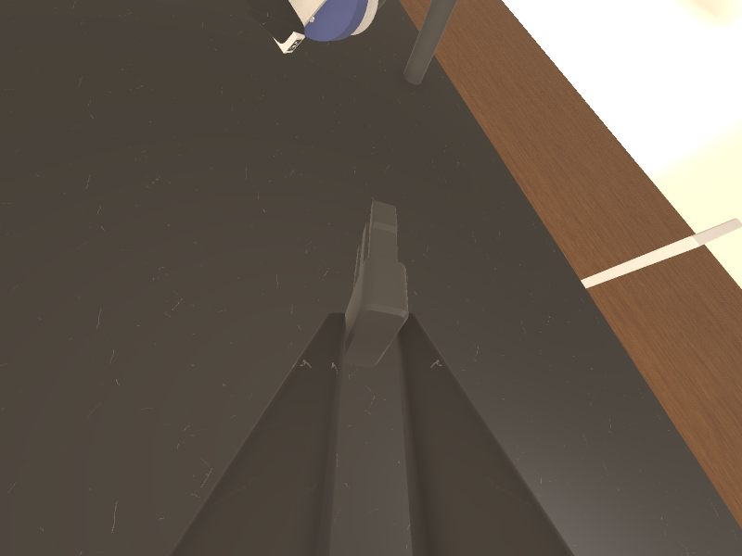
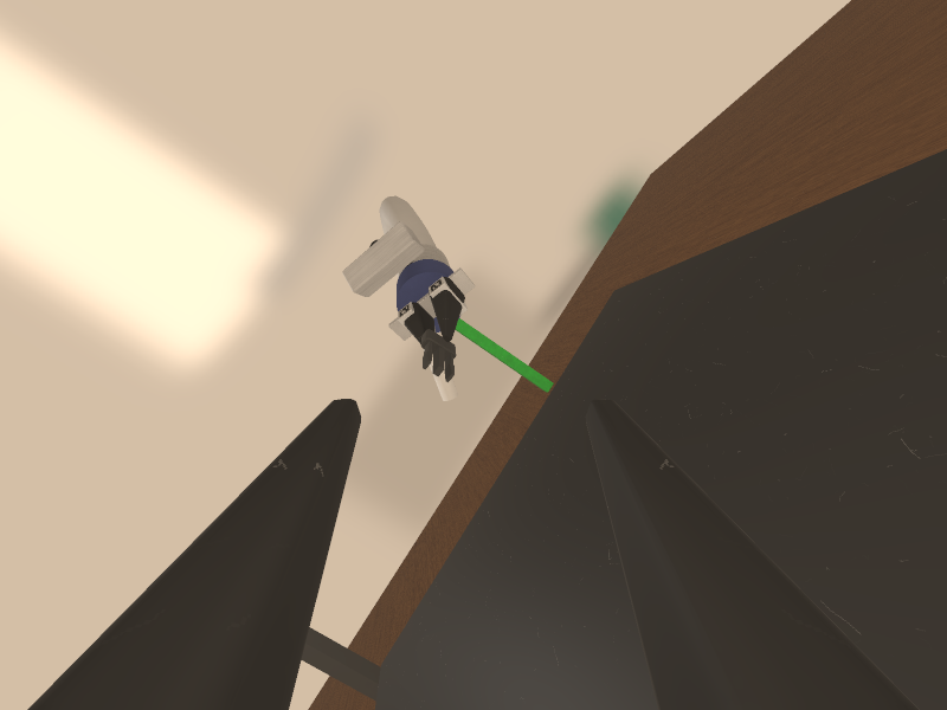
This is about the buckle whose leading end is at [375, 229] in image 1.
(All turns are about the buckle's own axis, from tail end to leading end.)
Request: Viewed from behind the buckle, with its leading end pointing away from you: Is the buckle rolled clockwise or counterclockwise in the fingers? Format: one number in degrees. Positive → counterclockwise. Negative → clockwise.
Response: -15
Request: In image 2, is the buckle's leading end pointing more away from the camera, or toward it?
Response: Toward
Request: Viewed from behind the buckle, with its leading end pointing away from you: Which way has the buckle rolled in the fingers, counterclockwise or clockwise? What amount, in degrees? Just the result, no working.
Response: Clockwise, 15°
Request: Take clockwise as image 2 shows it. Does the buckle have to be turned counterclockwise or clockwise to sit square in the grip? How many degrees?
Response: Clockwise, 15°
